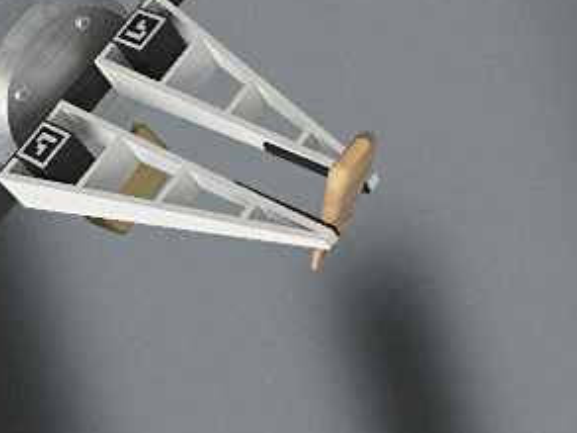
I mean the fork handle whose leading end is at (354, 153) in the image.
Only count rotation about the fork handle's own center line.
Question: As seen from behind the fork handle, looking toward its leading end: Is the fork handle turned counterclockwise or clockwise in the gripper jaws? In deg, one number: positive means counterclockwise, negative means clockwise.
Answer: 5
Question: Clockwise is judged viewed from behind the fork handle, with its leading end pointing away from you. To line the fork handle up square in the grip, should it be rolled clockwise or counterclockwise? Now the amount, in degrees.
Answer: clockwise, 5 degrees
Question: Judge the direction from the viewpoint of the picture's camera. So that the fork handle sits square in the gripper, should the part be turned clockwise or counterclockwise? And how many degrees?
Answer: counterclockwise, 5 degrees
